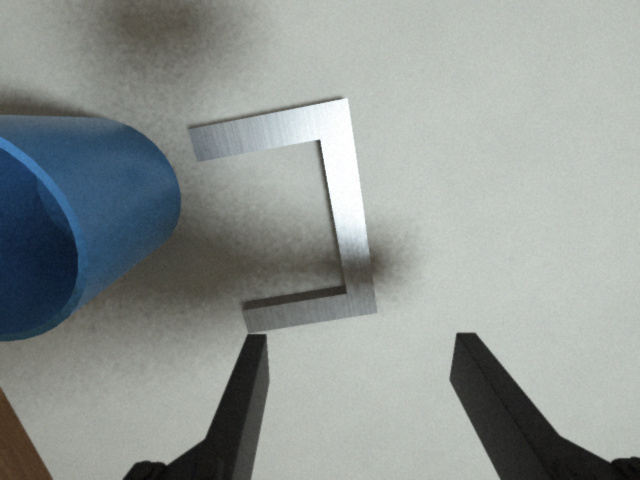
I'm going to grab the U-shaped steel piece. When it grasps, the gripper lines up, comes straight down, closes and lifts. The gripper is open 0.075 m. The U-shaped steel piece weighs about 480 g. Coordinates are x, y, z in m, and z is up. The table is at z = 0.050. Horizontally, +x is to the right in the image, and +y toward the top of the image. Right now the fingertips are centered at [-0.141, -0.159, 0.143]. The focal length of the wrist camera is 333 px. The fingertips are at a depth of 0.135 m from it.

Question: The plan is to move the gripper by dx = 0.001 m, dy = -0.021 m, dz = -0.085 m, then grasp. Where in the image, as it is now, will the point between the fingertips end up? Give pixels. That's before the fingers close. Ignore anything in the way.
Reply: [345, 299]

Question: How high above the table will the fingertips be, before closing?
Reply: 0.008 m

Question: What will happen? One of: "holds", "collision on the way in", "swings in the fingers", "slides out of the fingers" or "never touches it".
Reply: collision on the way in

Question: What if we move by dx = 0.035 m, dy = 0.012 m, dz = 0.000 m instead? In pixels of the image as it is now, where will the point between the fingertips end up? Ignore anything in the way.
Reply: [449, 333]

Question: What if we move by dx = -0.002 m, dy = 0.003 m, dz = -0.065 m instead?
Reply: [344, 280]
